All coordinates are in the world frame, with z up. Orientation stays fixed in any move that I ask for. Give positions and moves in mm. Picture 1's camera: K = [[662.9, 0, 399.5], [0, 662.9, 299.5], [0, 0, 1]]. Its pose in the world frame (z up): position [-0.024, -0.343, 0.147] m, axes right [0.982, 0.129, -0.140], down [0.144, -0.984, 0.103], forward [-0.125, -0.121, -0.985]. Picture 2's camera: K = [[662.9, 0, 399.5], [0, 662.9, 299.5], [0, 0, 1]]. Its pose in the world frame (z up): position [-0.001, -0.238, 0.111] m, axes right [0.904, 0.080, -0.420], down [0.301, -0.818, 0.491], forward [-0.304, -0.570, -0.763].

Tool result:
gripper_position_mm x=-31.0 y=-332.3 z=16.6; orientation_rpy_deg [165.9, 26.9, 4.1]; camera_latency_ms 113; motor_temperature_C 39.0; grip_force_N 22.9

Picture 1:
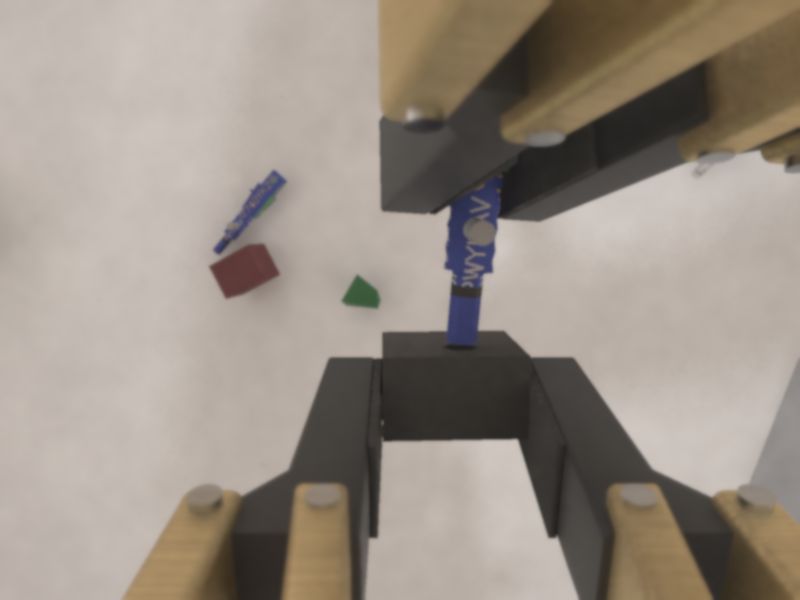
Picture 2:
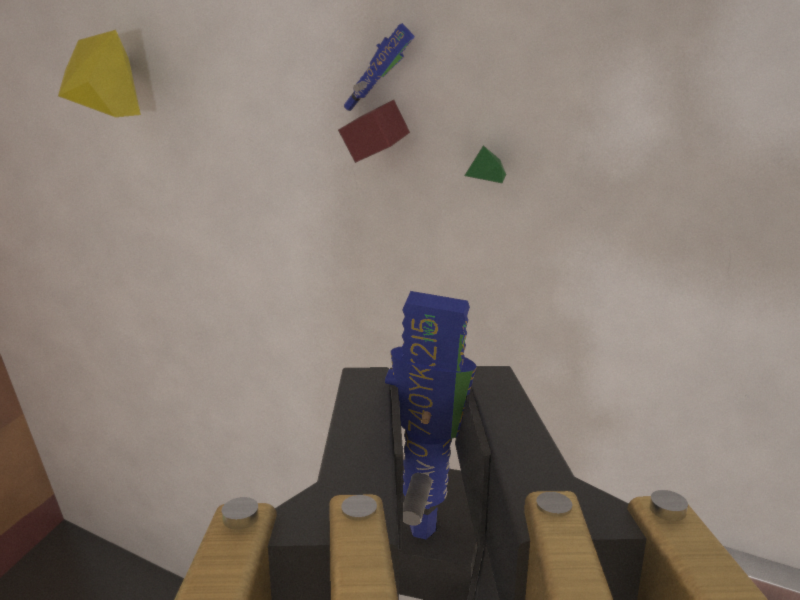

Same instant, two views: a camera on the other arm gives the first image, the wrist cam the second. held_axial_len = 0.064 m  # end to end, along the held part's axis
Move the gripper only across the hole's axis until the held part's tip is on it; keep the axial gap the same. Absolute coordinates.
x=-31.4 y=-332.3 z=13.9
